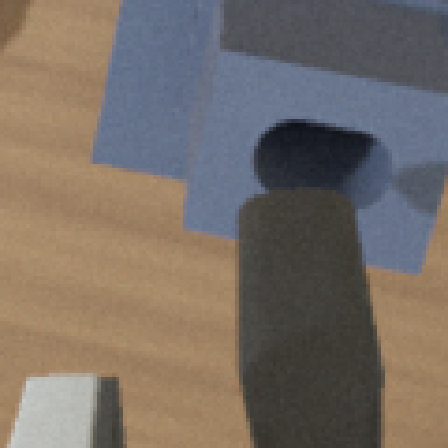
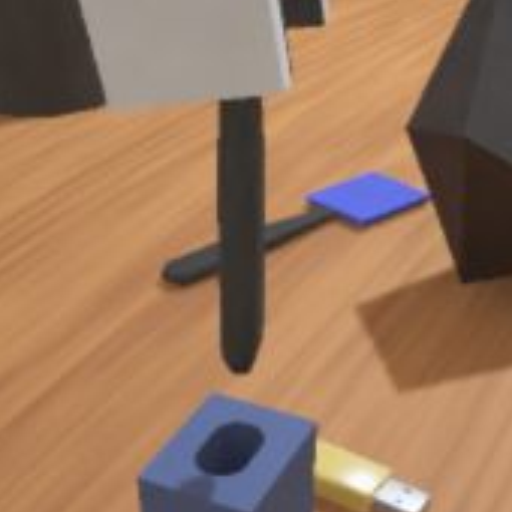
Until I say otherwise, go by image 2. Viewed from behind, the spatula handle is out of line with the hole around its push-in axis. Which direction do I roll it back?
Clockwise
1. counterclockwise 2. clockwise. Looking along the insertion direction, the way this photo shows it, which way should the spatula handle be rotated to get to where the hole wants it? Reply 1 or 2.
2
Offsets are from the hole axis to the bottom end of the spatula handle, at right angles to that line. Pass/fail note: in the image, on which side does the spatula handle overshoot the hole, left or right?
Right
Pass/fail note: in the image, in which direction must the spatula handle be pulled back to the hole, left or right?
Left
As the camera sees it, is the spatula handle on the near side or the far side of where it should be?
the far side
